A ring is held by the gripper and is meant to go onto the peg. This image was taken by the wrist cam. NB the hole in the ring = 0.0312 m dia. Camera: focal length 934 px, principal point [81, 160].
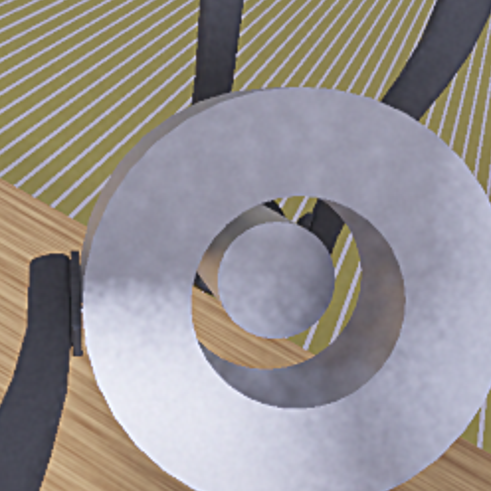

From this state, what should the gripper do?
It's lined up and straight, so slide it straight on.
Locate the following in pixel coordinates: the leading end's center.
[267, 276]
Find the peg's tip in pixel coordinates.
[276, 280]
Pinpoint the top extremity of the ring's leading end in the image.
[270, 88]
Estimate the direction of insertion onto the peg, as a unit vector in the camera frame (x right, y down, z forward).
[-0.02, -0.07, 1.00]
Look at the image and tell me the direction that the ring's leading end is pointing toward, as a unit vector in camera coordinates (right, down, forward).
[-0.02, -0.07, 1.00]
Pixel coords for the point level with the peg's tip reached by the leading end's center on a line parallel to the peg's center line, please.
[260, 270]
